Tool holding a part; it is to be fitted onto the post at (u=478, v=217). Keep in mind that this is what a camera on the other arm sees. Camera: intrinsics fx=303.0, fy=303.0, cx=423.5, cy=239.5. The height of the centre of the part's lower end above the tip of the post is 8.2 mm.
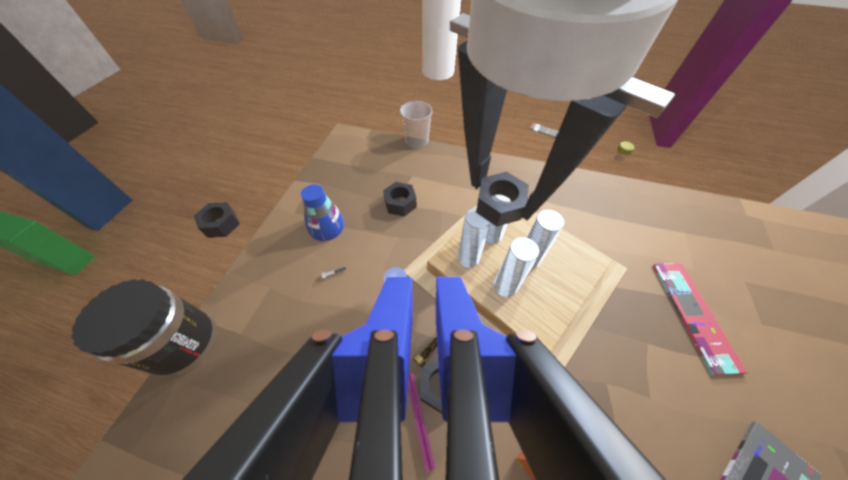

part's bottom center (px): x=499, y=206
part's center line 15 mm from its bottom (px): x=502, y=195
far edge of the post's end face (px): x=480, y=208
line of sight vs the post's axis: 40 degrees
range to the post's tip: 27.2 cm
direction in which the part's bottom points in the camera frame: [0.02, 0.51, 0.86]
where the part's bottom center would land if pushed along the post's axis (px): x=497, y=212
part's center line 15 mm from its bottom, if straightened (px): x=503, y=194
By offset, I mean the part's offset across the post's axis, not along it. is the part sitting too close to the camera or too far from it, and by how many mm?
too far from the camera, 11 mm
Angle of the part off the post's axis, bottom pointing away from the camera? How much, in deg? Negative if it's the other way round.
4
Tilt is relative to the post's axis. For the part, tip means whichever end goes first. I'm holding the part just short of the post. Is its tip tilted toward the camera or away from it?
Away from the camera.
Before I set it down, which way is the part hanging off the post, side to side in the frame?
Right
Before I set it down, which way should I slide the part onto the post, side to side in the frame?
Left
